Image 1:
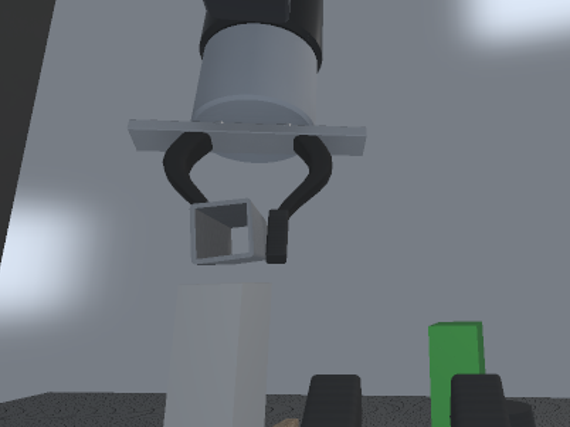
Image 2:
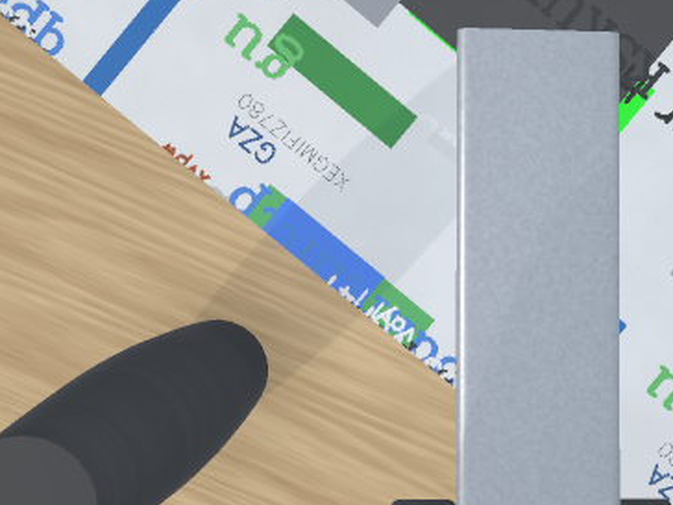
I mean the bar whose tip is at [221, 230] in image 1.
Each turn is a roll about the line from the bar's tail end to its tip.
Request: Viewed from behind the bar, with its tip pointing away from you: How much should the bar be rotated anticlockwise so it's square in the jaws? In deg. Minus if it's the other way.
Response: 7

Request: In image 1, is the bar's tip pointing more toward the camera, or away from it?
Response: toward
